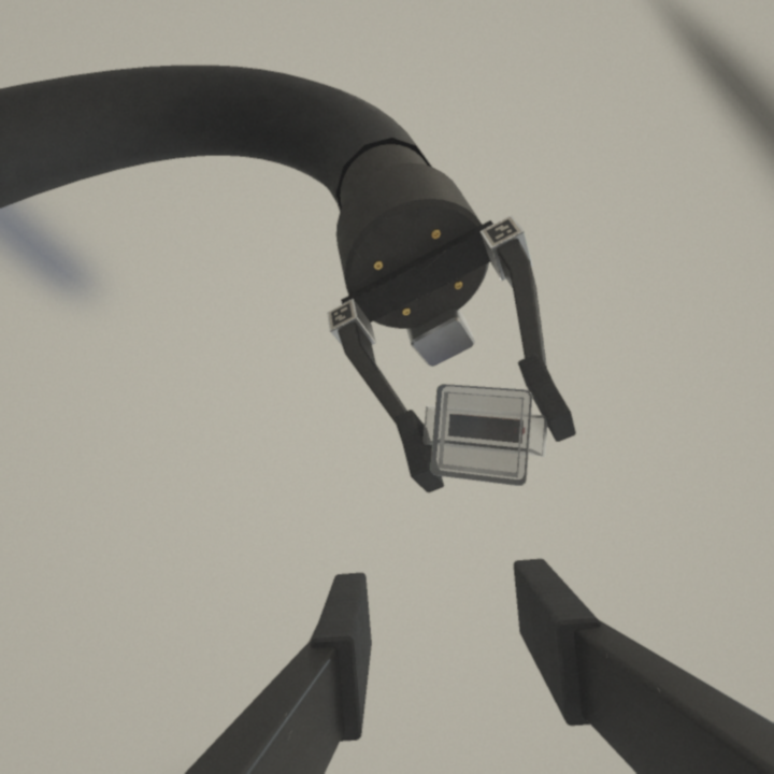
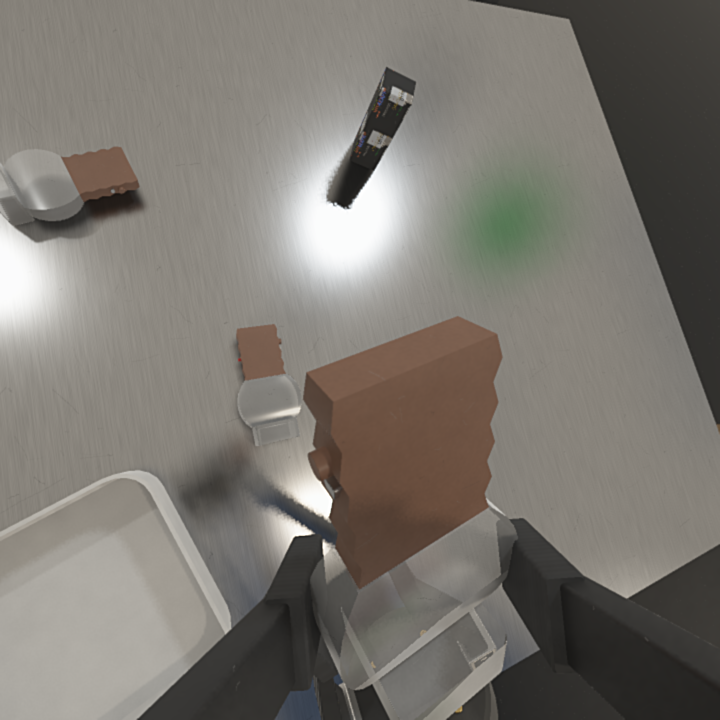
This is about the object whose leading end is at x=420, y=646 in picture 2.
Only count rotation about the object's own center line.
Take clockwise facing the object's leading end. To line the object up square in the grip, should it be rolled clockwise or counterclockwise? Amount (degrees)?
Counterclockwise, 28 degrees

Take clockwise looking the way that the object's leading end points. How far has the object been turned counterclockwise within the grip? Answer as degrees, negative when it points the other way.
+28

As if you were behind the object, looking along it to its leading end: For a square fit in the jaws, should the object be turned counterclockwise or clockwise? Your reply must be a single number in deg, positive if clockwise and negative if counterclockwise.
+28
